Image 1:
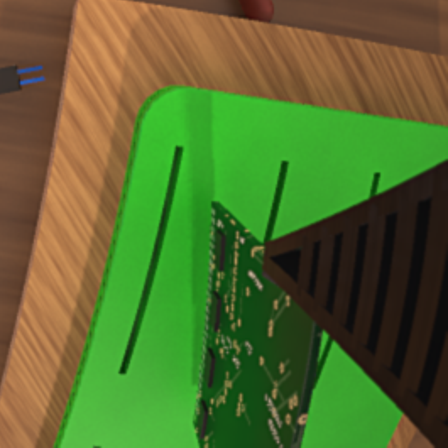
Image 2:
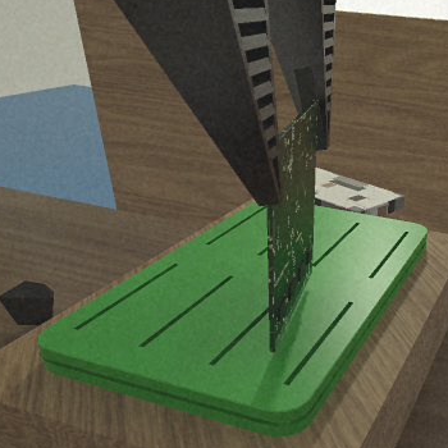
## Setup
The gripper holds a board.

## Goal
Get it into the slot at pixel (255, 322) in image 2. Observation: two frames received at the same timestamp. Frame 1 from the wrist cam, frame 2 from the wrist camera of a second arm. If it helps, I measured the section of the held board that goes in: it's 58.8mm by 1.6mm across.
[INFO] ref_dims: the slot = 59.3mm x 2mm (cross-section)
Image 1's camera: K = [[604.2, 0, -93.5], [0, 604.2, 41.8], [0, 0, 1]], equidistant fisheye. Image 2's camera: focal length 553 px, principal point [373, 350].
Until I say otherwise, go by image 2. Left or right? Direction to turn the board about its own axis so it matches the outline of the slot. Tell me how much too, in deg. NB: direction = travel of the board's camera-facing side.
left, 12°
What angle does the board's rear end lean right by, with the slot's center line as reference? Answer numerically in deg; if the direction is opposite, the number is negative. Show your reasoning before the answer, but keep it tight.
Leading end at [293, 307]
50 mm back along its center line: [294, 177]
If it were straight, that would be at [290, 175]
The difference has a component of 4.4 px right
At about 3.09 px/mm, that's 4.4 / 3.09 = 1.4 mm
Its rear end leans asin(1.4 / 50) = 2° that way, so its leading end points left
=> 2
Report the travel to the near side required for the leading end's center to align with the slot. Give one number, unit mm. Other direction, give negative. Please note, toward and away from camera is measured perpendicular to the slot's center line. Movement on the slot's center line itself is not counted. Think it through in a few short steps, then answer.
Image 2: leading end at [293, 307], slot at [255, 322]
Image 1: leading end at [208, 319], slot at [256, 279]
Let g be the gap along the axis, d the offset away from image 2's camera, and s the offset to the right in image 2
s ≈ 14.5 mm
In image 2 it looks 4.7 mm out along the axis: 0.86 g + 0.52 d - 0.02 s = 4.7
In image 1 it looks -0.4 mm out along the axis: 0.48 g + 0.8 d - 0.35 s = -0.4
Solving: g = 3.6 mm, d = 3.7 mm
=> 3.7
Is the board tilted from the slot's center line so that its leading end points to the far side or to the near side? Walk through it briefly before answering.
If it were straight, the board would be seen about 60° from end-on
It's seen about 58° from end-on
Its rear end leans 60 - 58 = 2° to the near side, so its leading end points to the far side
=> far side
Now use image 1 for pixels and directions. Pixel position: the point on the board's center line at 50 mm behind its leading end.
[258, 430]
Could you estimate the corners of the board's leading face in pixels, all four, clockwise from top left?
[211, 204], [217, 204], [199, 418], [193, 419]
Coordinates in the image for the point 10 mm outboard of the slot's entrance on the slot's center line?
[268, 294]
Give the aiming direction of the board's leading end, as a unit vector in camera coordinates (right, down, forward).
[0.28, 0.05, 0.96]
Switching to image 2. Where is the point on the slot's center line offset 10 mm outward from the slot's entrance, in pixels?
[253, 298]
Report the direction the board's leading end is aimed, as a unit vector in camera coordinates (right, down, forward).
[-0.09, 0.80, 0.59]
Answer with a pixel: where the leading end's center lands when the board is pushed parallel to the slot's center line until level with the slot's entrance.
[293, 316]
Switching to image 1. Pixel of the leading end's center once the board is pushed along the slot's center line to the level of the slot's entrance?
[204, 313]
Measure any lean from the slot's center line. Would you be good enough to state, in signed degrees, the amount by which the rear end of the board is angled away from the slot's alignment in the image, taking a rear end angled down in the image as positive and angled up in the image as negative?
-2°
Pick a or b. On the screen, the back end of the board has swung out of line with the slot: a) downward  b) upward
b
